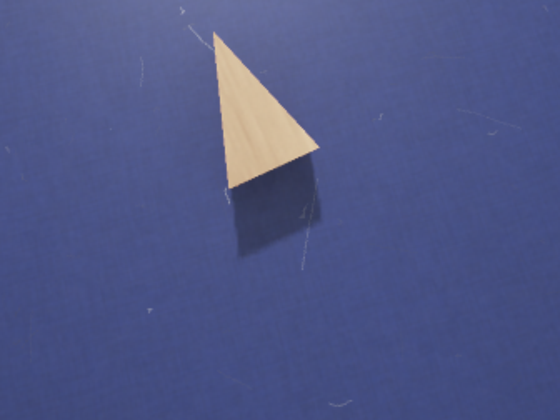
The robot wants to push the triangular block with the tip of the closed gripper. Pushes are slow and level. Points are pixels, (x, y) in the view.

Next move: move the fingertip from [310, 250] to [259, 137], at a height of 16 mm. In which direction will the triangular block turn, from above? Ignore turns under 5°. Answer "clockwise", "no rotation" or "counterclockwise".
no rotation
